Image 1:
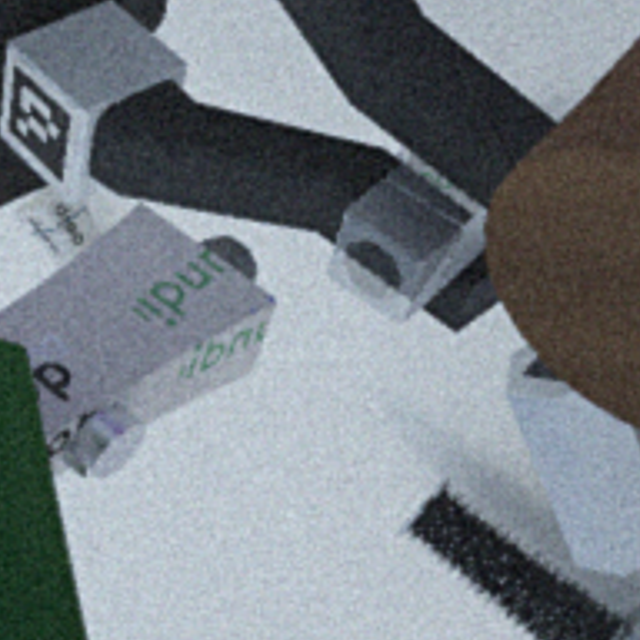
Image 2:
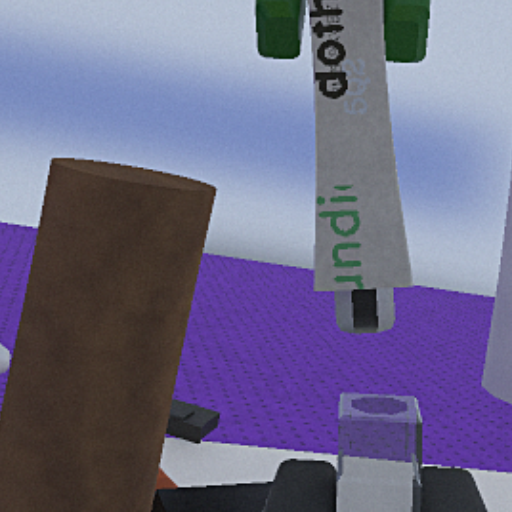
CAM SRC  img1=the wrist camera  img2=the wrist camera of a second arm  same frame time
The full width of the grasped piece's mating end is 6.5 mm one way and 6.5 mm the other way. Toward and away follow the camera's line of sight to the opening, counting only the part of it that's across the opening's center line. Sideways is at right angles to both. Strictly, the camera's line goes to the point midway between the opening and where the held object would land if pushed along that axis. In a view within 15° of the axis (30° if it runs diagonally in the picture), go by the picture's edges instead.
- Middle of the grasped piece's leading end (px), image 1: (233, 263)
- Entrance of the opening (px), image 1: (372, 270)
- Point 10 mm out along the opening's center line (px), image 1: (309, 323)
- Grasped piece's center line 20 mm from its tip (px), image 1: (87, 357)
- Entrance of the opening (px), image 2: (379, 405)
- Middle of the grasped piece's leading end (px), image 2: (365, 327)
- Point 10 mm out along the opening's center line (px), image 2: (381, 320)
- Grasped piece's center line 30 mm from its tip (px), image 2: (348, 59)
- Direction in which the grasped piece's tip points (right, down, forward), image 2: [0.06, 0.99, -0.08]
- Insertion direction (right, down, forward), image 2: [-0.04, 1.00, -0.08]
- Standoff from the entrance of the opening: 11.0 mm
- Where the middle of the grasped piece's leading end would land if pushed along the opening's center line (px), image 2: (362, 429)
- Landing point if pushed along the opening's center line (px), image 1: (304, 208)
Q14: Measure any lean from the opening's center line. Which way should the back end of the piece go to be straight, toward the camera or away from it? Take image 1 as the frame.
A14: Away from the camera, by 5°.
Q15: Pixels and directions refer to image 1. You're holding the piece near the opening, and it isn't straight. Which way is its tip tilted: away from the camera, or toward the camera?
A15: away
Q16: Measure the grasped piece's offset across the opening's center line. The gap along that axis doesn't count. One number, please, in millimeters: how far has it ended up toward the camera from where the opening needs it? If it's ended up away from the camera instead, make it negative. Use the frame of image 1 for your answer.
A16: -1.7 mm
